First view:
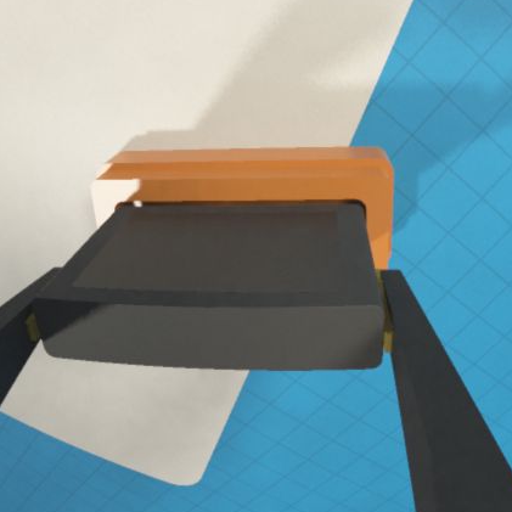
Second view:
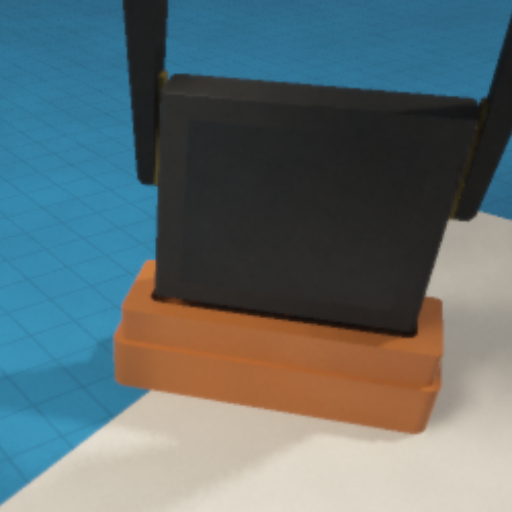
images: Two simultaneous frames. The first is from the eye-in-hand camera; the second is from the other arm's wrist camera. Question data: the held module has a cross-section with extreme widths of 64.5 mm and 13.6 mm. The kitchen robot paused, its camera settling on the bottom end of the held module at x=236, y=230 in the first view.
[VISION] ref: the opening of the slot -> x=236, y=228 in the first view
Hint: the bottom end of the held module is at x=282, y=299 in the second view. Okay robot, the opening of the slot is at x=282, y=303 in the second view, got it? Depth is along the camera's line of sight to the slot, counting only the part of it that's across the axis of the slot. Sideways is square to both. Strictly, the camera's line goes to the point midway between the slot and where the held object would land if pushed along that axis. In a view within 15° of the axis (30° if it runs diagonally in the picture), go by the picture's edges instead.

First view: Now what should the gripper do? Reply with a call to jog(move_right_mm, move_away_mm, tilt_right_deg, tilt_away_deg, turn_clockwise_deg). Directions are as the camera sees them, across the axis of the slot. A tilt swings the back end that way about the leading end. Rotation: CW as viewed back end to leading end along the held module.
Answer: jog(0.0, 0.0, 0, 0, 0)
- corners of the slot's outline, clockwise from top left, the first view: x=112, y=201, x=366, y=198, x=365, y=254, x=121, y=254
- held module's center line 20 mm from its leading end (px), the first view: x=223, y=266
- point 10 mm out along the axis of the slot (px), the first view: x=230, y=245
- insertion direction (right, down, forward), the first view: [-0.02, -0.29, 0.96]
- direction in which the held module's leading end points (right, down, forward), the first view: [-0.02, -0.29, 0.96]
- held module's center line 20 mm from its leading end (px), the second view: x=295, y=223
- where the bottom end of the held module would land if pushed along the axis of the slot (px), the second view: x=282, y=303
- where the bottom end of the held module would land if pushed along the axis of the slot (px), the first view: x=236, y=228
